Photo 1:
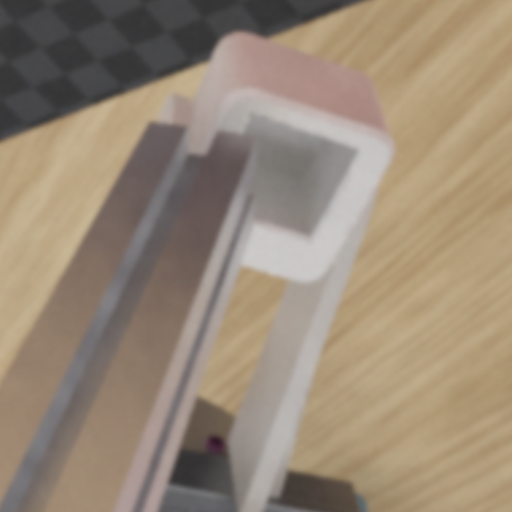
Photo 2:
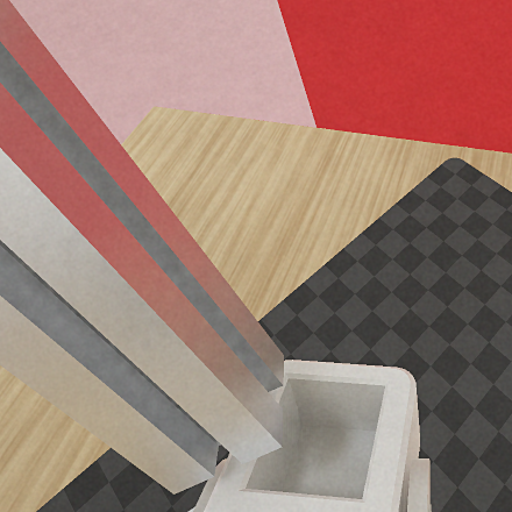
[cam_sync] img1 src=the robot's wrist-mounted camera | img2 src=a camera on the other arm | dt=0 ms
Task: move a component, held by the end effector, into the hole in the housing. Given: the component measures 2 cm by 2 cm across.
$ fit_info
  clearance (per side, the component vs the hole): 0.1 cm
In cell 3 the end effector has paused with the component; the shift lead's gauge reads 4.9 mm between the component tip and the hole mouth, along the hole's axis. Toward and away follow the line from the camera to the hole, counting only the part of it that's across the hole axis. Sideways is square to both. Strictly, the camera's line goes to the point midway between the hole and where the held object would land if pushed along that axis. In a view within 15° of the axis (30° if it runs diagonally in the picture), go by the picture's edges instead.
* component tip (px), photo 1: (201, 175)
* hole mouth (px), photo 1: (283, 179)
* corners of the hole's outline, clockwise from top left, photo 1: (252, 115), (360, 151), (311, 239), (207, 207)
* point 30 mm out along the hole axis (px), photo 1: (299, 283)
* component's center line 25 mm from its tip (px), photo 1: (167, 253)
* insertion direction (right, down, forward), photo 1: [0.00, -0.48, 0.88]
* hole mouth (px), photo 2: (320, 430)
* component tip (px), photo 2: (234, 418)
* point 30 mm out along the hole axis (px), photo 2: (294, 334)
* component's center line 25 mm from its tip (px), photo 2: (159, 342)
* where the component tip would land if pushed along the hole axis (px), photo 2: (240, 431)
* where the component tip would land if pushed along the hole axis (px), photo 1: (201, 160)
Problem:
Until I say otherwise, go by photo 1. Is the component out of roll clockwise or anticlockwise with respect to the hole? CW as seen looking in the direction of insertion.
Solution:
anticlockwise
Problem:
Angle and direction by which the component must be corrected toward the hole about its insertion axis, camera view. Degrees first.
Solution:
21° clockwise
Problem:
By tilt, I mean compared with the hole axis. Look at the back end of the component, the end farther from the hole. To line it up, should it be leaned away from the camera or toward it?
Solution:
Away
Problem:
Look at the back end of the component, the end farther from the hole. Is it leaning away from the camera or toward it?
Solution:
Toward it
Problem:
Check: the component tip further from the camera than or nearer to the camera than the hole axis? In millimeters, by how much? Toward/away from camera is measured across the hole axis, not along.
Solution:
6.1 mm nearer
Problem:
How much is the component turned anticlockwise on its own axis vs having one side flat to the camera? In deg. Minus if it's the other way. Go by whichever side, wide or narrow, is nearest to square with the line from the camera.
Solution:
19
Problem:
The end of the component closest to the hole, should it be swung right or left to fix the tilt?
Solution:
It should be swung left.
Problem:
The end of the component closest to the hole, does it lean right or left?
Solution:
It leans right.
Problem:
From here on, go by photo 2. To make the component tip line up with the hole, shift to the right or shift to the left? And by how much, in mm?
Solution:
13.6 mm right
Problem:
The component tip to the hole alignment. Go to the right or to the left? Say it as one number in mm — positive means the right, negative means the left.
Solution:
13.6
